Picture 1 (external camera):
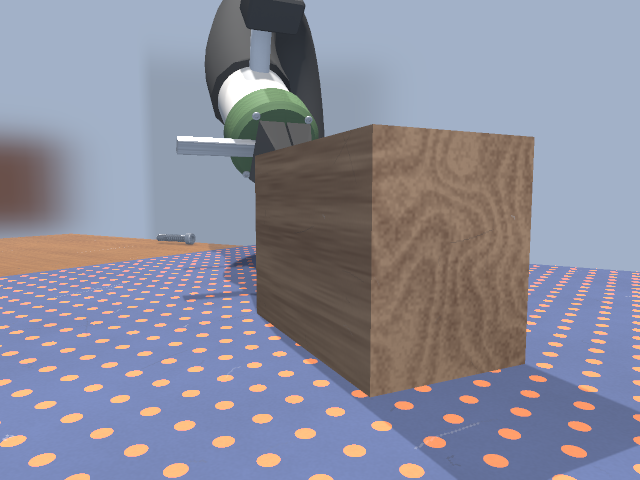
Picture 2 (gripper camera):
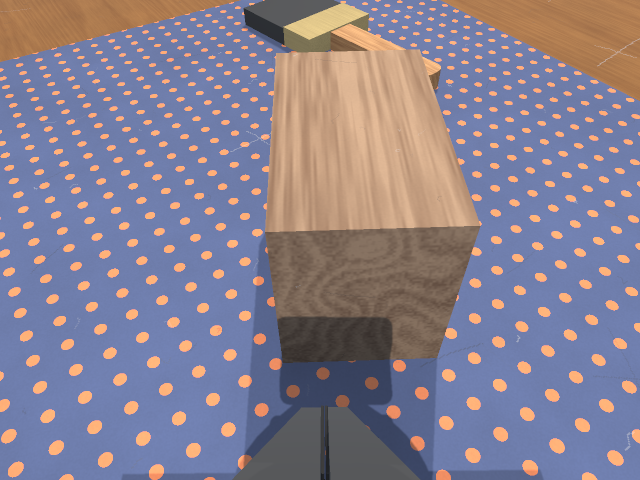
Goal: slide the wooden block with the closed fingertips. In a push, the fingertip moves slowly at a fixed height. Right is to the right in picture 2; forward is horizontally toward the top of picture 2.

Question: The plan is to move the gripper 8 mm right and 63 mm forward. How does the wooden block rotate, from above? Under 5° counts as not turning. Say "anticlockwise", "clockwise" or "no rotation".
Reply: no rotation

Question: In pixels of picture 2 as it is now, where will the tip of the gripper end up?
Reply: [350, 231]

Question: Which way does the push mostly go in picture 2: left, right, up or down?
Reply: up

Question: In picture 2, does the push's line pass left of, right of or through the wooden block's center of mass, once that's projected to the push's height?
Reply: Through it
